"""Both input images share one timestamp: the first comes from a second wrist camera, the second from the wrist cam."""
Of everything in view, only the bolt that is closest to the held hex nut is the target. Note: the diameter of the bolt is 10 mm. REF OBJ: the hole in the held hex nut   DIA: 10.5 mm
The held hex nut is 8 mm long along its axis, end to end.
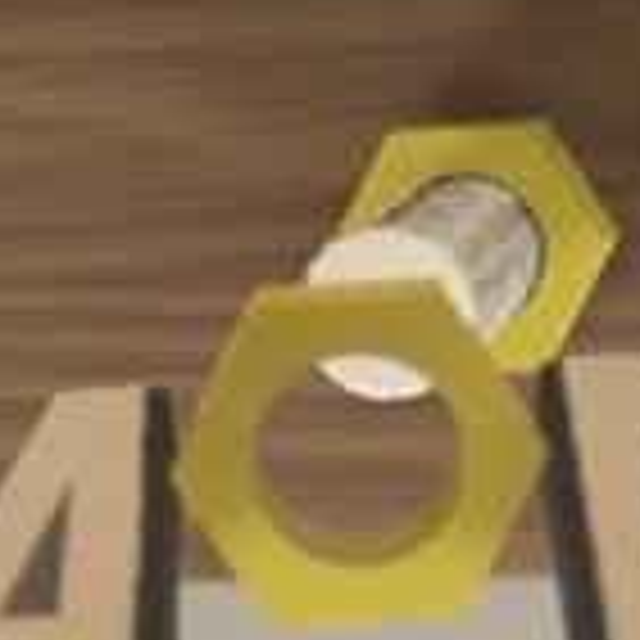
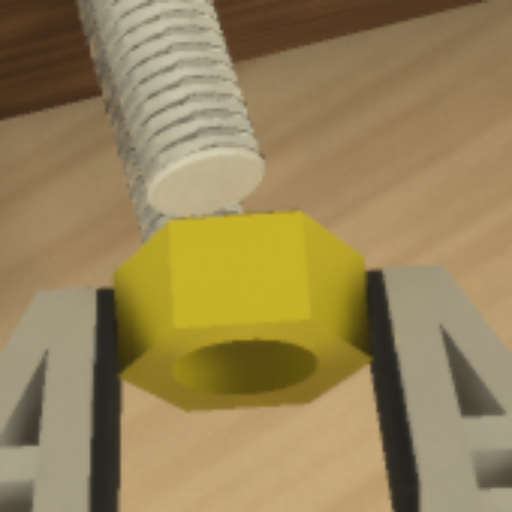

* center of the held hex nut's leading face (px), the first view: (356, 434)
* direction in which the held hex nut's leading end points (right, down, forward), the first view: [0.01, -0.14, 0.99]
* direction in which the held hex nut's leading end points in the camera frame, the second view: [-0.05, -0.90, 0.43]
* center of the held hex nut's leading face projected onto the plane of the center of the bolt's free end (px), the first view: (389, 403)
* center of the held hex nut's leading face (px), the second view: (238, 261)
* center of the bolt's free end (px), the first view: (385, 312)
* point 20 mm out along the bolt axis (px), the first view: (308, 369)
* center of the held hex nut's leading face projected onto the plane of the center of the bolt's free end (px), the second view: (205, 154)
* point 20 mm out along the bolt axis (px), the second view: (276, 416)
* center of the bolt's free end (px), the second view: (207, 186)
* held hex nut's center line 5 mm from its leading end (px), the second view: (242, 323)
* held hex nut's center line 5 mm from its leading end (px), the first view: (357, 450)
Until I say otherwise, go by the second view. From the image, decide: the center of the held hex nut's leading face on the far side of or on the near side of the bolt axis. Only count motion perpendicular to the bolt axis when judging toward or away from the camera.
near side
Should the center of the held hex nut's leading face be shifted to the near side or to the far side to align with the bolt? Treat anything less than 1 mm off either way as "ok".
far side
